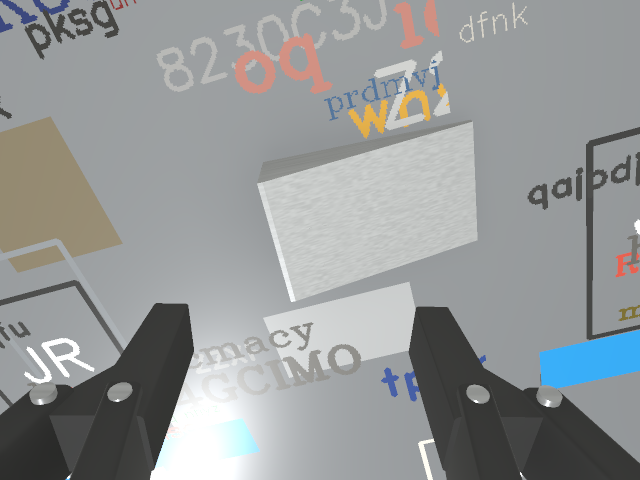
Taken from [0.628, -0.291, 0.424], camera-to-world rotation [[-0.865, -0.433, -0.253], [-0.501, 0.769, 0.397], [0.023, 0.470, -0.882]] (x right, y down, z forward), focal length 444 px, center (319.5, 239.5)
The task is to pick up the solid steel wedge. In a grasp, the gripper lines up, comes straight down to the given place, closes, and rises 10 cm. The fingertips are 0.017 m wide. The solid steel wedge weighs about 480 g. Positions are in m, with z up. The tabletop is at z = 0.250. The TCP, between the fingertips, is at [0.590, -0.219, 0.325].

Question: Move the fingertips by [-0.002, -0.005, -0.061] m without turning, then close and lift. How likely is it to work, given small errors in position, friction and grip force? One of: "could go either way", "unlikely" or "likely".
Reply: unlikely
